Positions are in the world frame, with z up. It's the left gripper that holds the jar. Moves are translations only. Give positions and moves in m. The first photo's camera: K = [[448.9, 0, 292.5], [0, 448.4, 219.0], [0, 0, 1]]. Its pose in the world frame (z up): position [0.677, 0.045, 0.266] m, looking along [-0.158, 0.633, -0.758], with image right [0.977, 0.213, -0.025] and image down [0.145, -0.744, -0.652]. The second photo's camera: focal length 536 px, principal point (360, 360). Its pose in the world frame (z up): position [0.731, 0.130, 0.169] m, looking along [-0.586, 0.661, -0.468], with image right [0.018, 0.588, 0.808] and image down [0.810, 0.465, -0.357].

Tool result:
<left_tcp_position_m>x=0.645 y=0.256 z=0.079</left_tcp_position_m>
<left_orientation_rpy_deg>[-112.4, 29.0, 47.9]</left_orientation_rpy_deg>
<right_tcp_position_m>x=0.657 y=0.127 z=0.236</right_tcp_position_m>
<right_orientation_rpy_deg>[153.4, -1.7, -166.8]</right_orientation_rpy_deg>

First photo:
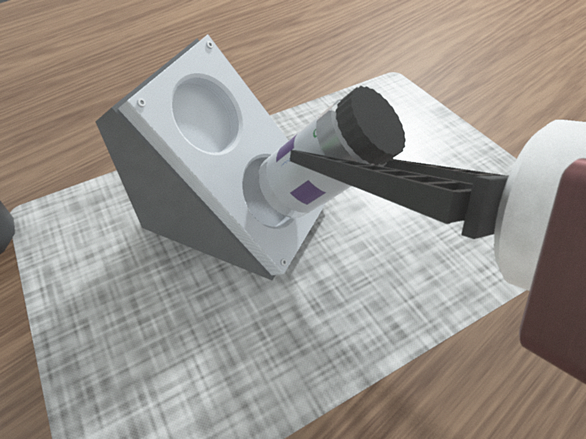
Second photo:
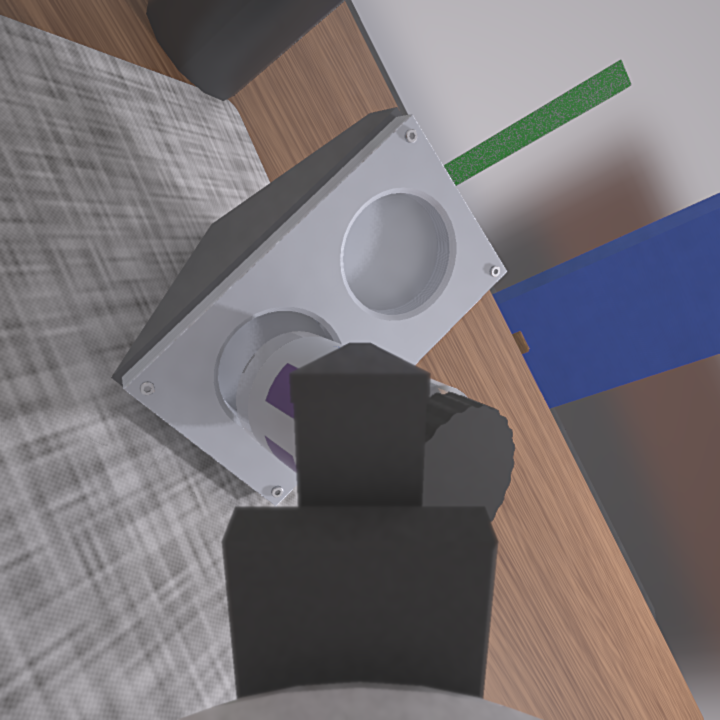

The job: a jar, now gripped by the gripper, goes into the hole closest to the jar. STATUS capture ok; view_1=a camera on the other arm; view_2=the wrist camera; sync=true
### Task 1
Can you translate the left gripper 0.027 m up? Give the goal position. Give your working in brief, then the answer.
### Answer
Now at x=0.645 y=0.256 z=0.079
Move by x=0.000 y=0.000 z=0.027
x: 0.645 + 0.000 = 0.645
y: 0.256 + 0.000 = 0.256
z: 0.079 + 0.027 = 0.106
So: x=0.645 y=0.256 z=0.106
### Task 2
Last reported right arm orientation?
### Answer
[153.4, -1.7, -166.8]
